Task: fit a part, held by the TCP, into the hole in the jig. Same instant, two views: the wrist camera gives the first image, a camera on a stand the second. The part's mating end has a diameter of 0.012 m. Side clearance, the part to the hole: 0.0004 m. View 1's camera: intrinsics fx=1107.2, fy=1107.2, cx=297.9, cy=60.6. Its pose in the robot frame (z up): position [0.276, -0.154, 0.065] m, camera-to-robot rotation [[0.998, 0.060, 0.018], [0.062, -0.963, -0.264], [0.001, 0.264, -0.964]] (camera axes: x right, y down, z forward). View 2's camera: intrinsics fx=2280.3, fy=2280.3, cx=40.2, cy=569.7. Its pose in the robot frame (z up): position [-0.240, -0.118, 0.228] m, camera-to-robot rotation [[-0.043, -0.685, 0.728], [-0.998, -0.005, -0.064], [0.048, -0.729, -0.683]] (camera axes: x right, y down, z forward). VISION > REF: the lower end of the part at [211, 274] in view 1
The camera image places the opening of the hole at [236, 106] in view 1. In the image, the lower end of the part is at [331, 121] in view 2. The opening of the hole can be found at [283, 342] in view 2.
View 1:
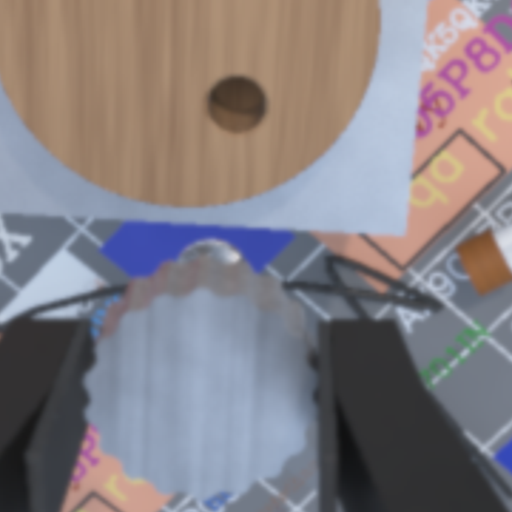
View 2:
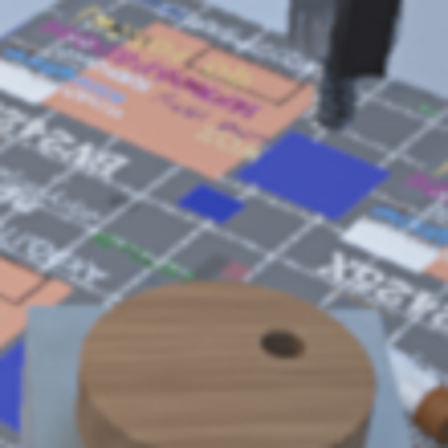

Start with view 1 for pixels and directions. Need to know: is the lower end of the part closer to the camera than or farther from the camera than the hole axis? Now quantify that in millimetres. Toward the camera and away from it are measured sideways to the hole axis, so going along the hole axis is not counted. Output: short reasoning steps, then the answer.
View 1: tip at [211, 274], hole at [236, 106]
View 2: tip at [331, 121], hole at [283, 342]
Let g be the gap along the axis, d the offset away from view 1's camera, and s the offset to the right in view 1
s ≈ 0.5 mm
In view 1 it looks 25.7 mm out along the axis: 0.31 g + 0.95 d = 25.7
In view 2 it looks 58.4 mm out along the axis: 0.8 g + 0.06 d + 0.6 s = 58.4
Solving: g = 72.4 mm, d = 3.4 mm
So: Farther, 3.4 mm
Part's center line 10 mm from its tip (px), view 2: [335, 86]
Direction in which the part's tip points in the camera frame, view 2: [-0.03, 0.76, 0.65]
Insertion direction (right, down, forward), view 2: [-0.05, 0.73, 0.68]
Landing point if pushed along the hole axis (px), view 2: [296, 342]
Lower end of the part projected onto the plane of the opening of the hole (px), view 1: [236, 122]
